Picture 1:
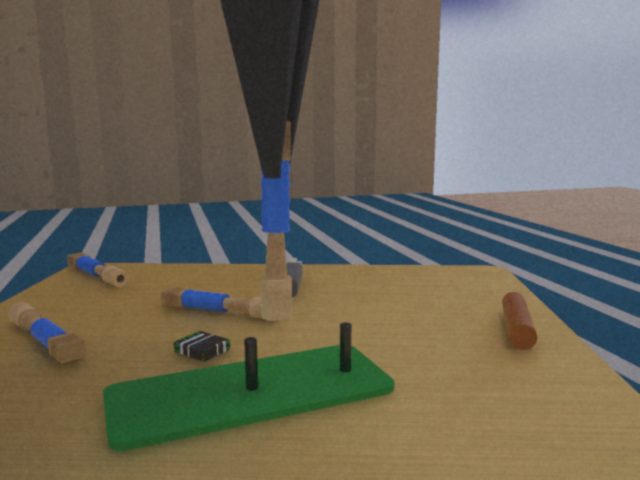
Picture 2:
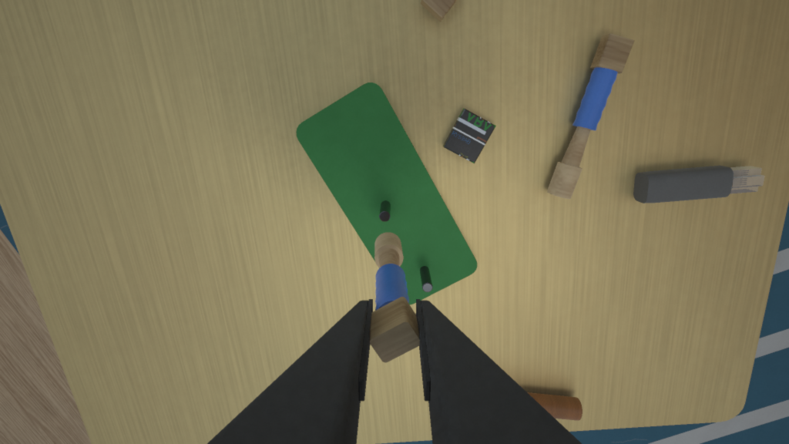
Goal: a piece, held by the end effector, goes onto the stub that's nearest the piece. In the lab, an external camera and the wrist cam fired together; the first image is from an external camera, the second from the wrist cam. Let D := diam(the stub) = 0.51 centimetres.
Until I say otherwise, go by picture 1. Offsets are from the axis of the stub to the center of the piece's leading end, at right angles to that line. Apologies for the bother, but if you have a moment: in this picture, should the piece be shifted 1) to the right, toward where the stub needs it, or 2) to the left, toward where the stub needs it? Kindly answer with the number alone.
2
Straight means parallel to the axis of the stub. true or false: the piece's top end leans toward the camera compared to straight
false
